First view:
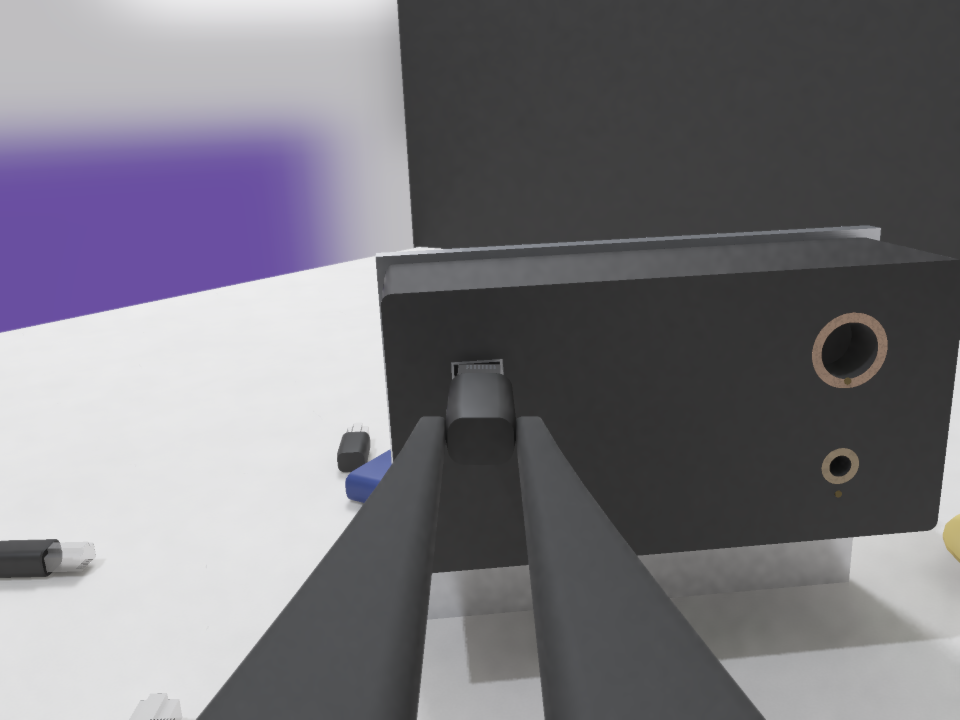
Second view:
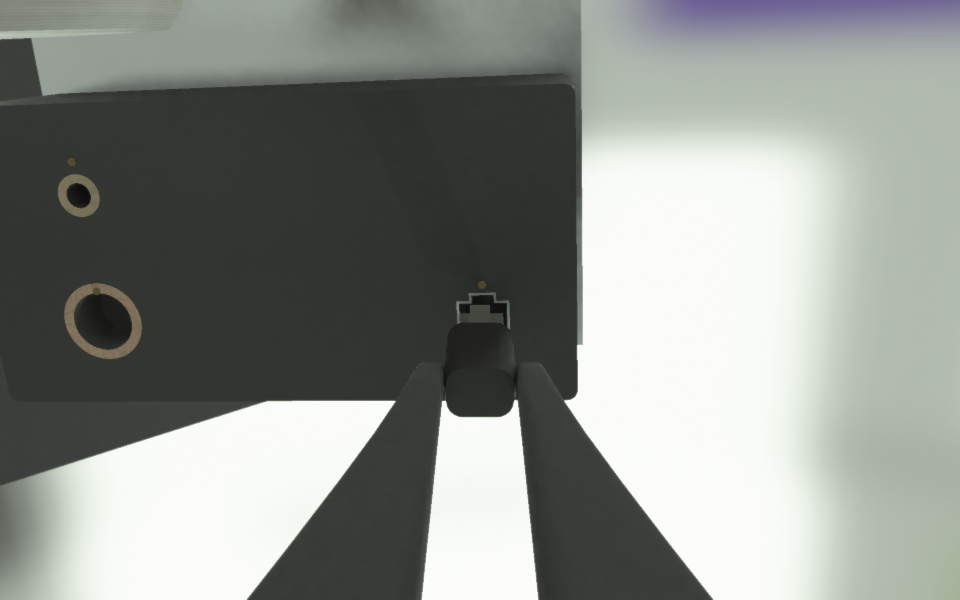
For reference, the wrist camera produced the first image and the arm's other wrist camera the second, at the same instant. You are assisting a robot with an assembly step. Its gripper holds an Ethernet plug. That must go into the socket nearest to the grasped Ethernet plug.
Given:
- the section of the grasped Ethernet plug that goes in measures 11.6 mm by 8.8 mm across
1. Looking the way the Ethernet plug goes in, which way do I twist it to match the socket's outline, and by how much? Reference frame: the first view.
Counterclockwise, 2°
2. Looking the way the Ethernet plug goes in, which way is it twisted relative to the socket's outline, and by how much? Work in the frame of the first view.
Clockwise, 2°
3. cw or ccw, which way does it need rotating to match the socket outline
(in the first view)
ccw
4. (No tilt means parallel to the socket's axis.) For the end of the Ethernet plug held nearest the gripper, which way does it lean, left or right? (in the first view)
left
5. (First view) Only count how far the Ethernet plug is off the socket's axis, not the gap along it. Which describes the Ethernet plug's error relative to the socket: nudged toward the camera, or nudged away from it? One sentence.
It's nudged toward the camera.
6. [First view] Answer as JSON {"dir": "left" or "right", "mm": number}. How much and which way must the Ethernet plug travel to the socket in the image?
{"dir": "left", "mm": 0.8}
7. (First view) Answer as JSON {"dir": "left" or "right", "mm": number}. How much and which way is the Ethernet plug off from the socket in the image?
{"dir": "right", "mm": 0.8}
